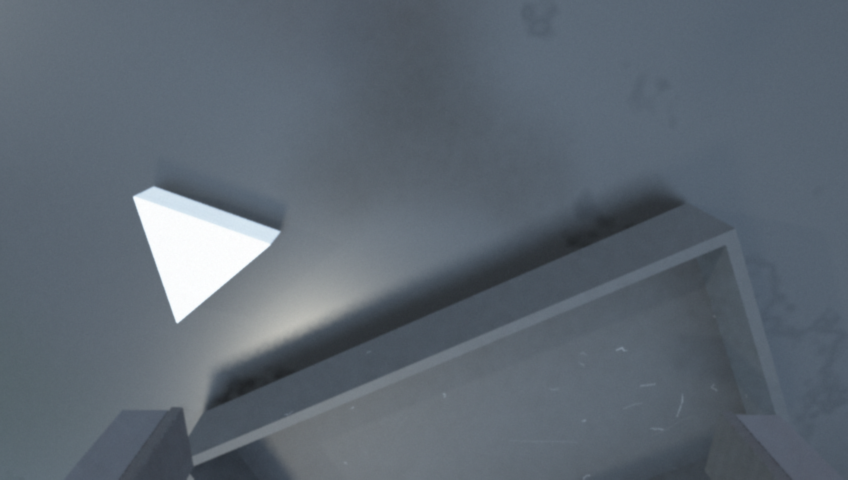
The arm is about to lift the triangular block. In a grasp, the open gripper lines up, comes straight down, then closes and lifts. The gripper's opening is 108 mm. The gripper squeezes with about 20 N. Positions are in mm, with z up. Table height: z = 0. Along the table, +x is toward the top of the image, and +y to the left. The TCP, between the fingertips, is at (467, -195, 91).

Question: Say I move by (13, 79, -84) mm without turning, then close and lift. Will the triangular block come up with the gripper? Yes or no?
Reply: Yes

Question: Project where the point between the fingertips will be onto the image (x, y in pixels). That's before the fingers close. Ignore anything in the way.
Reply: (215, 240)

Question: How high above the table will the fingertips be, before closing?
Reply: 7 mm
